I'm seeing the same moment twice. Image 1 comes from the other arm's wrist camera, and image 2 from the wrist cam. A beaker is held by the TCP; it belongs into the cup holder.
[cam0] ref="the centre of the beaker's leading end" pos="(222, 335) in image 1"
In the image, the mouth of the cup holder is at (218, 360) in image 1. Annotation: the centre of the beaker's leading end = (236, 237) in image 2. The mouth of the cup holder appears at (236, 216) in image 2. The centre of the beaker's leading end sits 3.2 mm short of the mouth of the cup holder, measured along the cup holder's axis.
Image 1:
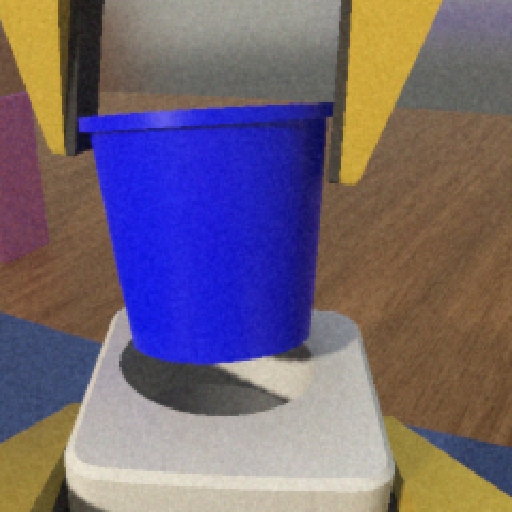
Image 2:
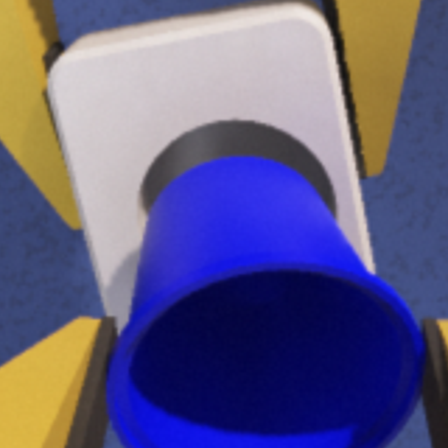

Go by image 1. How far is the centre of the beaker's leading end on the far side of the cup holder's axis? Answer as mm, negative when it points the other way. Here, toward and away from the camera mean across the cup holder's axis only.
2
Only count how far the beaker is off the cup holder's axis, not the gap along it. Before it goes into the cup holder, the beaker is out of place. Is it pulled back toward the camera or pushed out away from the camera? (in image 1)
Pushed out
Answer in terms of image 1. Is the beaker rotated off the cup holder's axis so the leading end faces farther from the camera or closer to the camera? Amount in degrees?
closer, 13°
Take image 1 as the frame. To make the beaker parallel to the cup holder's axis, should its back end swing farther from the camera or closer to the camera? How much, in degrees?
closer, 13°
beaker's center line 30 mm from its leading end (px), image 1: (209, 135)
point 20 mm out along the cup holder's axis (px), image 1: (222, 237)
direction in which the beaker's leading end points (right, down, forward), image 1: [0.06, 1.00, 0.08]
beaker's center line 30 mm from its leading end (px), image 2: (264, 372)
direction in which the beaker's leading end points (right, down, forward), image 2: [-0.12, -0.35, 0.93]
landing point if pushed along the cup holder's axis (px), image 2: (236, 229)
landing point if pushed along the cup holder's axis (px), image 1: (221, 354)
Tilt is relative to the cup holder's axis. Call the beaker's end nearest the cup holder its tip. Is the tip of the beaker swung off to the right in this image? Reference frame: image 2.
No.
